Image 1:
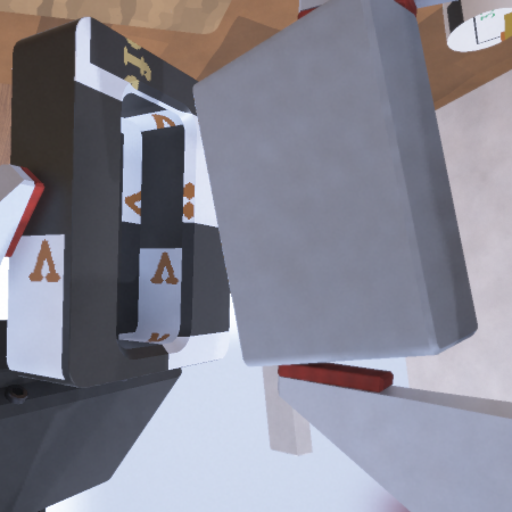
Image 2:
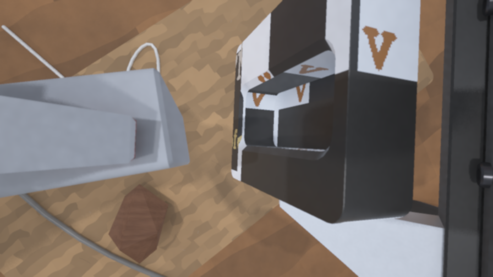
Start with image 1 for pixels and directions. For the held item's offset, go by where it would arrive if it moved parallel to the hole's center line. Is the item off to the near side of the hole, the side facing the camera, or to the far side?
near
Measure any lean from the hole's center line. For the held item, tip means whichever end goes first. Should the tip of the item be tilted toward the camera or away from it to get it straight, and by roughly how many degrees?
Toward the camera, 10°
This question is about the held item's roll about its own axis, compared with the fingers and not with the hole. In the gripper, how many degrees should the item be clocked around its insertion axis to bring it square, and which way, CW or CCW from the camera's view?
7° CW
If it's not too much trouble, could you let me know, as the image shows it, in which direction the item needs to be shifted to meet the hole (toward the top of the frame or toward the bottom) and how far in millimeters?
Toward the top of the frame, 0.6 mm
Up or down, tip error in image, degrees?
Down 12°
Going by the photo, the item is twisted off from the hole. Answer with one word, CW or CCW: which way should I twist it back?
CW
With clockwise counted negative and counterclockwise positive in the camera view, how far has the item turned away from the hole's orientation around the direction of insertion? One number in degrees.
+6°
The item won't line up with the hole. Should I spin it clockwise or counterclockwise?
Spin it 6° clockwise.
